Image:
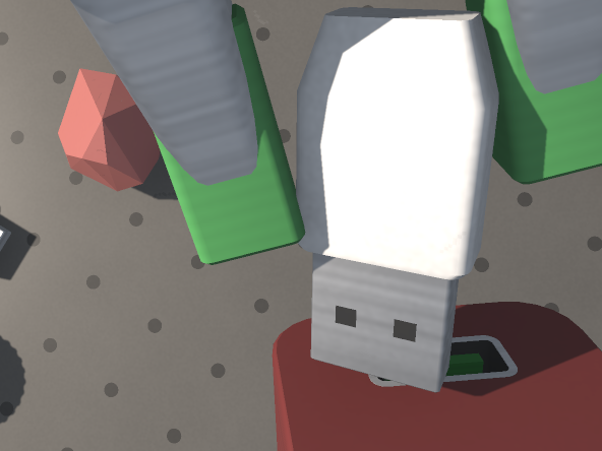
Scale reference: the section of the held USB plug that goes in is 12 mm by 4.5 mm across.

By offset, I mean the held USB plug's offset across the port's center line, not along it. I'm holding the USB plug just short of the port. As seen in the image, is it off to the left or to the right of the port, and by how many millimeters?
To the left, 5.4 mm
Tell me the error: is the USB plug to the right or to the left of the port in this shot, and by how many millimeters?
To the left, 5.4 millimeters
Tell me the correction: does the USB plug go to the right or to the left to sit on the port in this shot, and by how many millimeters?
To the right, 5.4 millimeters
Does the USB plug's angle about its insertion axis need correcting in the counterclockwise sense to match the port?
Yes.
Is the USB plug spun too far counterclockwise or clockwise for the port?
Clockwise
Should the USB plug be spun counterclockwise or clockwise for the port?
Counterclockwise
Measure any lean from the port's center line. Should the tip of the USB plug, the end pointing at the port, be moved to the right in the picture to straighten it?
Yes
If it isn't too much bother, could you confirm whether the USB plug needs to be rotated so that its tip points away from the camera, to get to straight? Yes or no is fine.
Yes
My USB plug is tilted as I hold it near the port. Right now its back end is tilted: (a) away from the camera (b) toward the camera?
a
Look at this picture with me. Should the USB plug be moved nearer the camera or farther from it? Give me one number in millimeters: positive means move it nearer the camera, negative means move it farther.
-4.6 mm
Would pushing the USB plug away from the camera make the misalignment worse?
No
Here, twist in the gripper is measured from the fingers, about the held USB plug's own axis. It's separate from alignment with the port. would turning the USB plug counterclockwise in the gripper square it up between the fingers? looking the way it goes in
yes
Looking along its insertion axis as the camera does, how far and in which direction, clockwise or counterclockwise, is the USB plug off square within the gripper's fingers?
It's 26° clockwise off square in the fingers.
